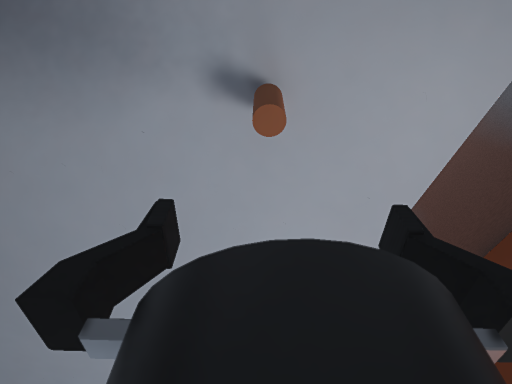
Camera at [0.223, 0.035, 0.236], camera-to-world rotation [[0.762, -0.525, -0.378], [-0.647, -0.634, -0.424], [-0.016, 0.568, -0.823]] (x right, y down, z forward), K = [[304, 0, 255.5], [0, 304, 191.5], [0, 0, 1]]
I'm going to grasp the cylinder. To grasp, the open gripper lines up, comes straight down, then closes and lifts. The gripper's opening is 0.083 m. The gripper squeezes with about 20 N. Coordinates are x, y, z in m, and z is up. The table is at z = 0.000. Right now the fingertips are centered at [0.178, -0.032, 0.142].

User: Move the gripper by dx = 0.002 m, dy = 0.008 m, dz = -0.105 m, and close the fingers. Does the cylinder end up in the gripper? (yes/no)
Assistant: yes

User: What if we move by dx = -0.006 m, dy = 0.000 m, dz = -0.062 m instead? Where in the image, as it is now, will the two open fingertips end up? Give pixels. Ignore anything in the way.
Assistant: [195, 156] and [339, 160]

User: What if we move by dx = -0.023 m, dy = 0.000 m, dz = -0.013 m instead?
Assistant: [150, 227] and [328, 232]

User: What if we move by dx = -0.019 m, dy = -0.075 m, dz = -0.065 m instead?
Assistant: [261, 237] and [378, 240]

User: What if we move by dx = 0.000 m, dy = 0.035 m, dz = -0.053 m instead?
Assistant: [148, 110] and [315, 114]
